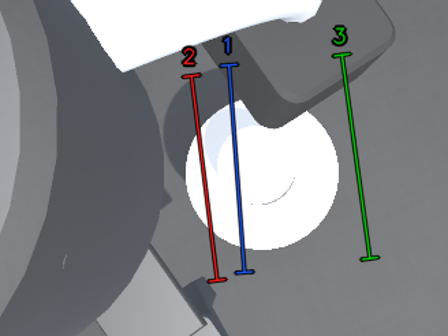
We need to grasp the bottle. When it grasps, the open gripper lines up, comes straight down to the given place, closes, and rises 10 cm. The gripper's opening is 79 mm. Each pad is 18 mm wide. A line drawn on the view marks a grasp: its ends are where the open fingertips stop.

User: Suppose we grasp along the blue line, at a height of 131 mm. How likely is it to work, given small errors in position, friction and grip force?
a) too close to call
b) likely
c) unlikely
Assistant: b
